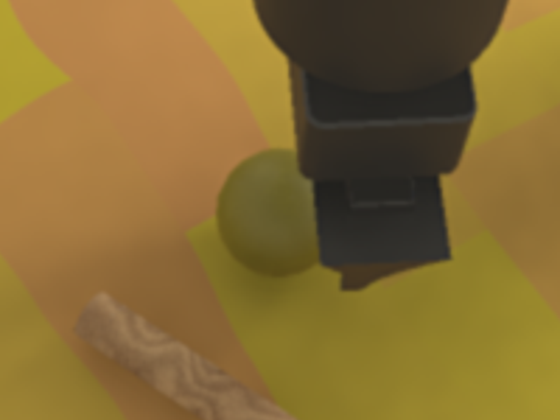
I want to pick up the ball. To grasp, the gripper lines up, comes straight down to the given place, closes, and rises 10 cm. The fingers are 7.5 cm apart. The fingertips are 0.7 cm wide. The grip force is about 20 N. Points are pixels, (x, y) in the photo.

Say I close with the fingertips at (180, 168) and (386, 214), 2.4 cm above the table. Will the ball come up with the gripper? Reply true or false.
true
